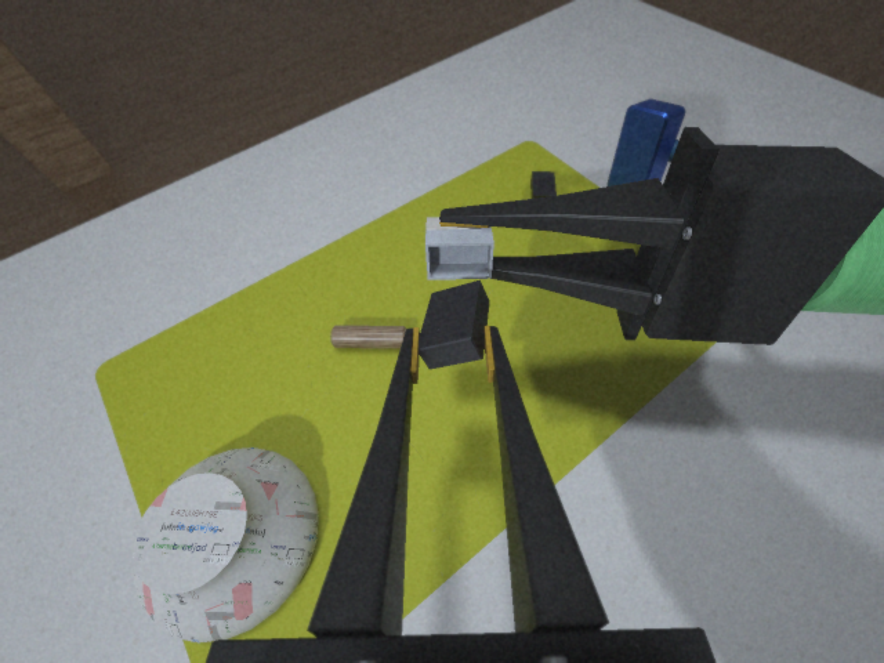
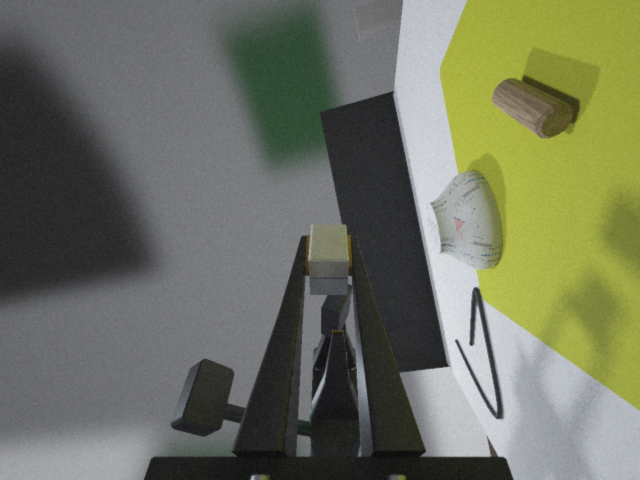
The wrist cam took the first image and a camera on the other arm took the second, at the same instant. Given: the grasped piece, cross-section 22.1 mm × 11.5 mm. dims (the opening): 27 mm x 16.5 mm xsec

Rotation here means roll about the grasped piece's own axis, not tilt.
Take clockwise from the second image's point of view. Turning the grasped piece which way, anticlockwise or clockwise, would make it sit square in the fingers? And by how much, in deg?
Anticlockwise, 22.8°
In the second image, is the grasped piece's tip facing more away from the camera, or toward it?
Toward
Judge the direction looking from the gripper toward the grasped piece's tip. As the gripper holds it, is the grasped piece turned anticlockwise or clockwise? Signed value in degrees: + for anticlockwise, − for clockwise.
22.8
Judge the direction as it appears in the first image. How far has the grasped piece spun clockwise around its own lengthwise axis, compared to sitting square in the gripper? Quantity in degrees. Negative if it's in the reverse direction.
-22.8
